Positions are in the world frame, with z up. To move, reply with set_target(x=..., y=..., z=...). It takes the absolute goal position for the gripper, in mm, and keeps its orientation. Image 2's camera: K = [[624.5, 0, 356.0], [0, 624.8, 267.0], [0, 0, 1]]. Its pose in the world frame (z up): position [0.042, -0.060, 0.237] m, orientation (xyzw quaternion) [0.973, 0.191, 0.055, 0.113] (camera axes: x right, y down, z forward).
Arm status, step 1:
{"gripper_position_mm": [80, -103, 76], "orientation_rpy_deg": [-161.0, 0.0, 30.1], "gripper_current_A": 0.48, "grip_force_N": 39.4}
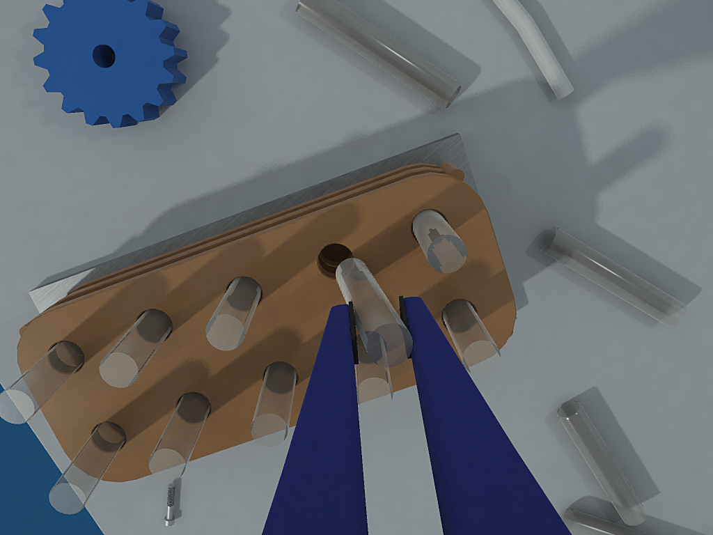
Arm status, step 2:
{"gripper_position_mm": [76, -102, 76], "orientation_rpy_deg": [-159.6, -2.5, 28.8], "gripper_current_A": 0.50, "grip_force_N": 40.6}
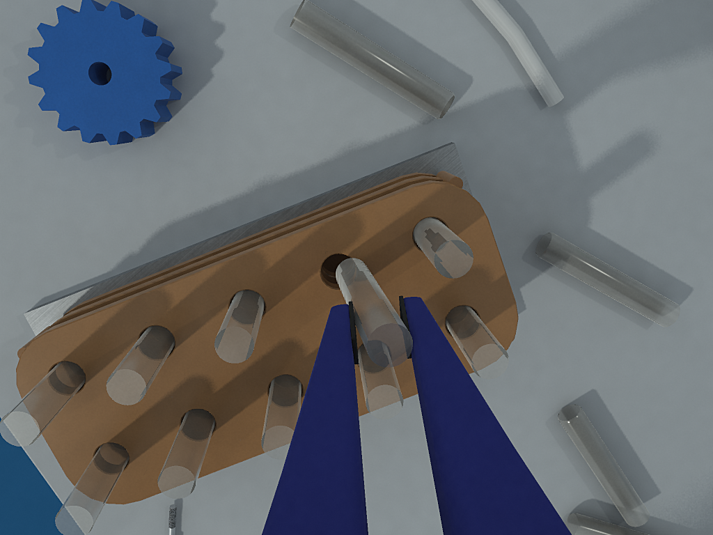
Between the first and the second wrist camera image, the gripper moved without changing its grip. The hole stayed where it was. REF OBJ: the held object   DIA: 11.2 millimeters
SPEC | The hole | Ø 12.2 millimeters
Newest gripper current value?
0.50 A
